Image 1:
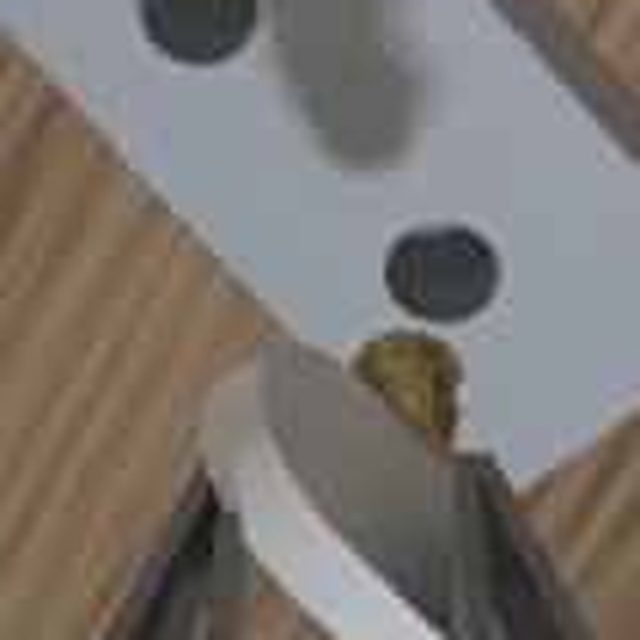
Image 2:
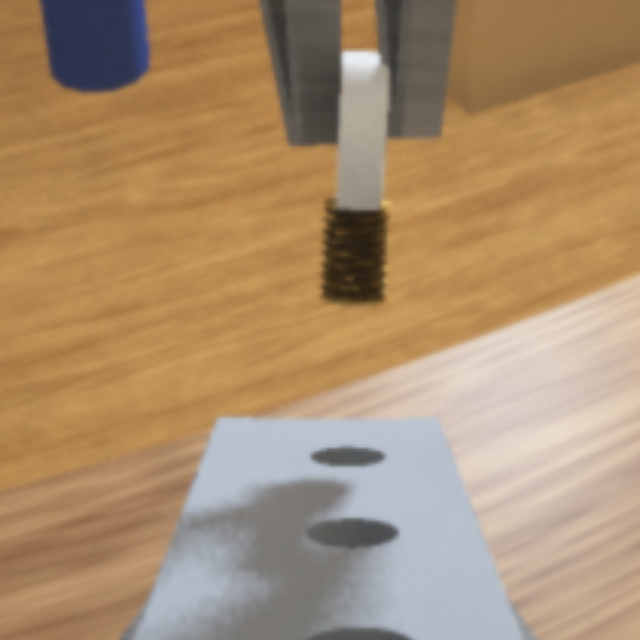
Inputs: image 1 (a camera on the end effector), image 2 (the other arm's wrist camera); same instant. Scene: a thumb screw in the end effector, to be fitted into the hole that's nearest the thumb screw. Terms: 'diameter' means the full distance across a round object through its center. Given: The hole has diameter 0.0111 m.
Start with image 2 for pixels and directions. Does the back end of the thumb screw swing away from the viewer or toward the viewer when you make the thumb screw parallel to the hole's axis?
Away

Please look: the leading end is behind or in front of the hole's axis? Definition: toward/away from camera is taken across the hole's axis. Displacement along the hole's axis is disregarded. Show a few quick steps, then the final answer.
Image 2: leading end at (352, 300), hole at (347, 456)
Image 1: leading end at (408, 376), hole at (442, 273)
Let g be the gap along the axis, d the offset away from image 2's camera, and s the offset to the right in image 2
s ≈ 0.7 mm
In image 2 it looks 22.5 mm out along the axis: 0.96 g + 0.27 d = 22.5
In image 1 it looks -2.2 mm across the axis (right is positive): 0.68 d - 0.73 s = -2.2
Solving: g = 24.1 mm, d = -2.5 mm
Answer: In front

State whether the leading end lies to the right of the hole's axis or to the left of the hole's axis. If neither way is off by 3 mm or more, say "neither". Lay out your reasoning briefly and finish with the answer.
Leading end at (352, 300), hole at (347, 456)
Gap along the axis ≈ 24.1 mm
Pushed straight in, it lands at (352, 461)
Its miss has a component of 4.5 px to the right
Scale that way ≈ 6.89 px/mm
Offset = 4.5 / 6.89 = 0.7 mm
Answer: neither

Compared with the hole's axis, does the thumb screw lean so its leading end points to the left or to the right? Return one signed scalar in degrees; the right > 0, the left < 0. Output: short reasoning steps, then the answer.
Leading end at (352, 300)
30 mm back along its center line: (362, 92)
If it were straight, that would be at (352, 92)
The difference has a component of 9.6 px to the right
At about 7.04 px/mm, that's 9.6 / 7.04 = 1.4 mm
Its back end leans asin(1.4 / 30) = 3° that way, so its leading end points to the left
Answer: -3
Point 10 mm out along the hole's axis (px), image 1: (438, 320)
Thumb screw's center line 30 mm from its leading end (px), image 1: (363, 563)
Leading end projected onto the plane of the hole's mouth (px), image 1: (419, 258)

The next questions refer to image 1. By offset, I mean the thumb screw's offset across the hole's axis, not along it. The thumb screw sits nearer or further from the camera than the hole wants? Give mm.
Nearer, 1.4 mm.
